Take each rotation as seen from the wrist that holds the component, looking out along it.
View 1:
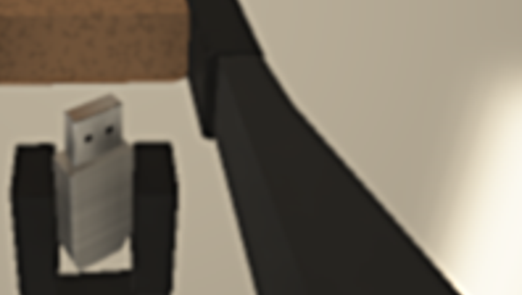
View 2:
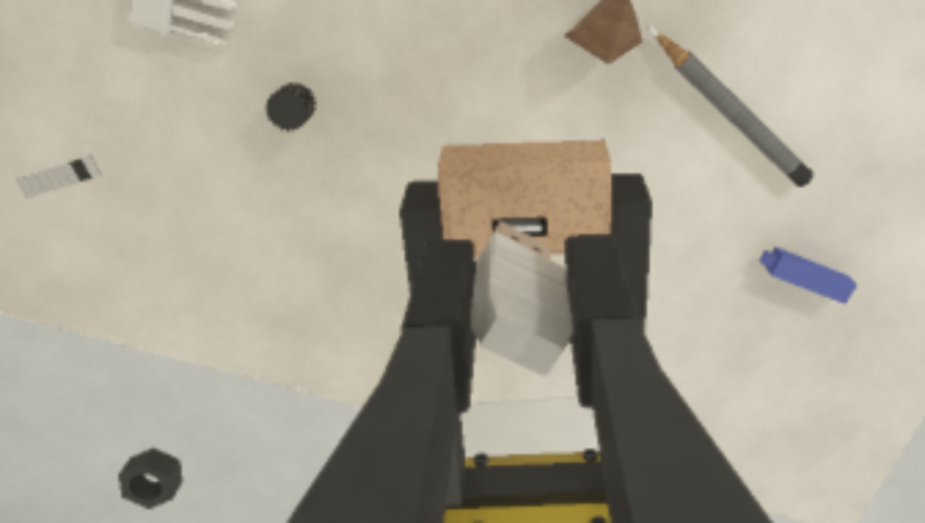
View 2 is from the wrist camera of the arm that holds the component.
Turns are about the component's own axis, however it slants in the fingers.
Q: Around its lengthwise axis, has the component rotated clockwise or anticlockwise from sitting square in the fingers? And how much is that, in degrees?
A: clockwise, 31°
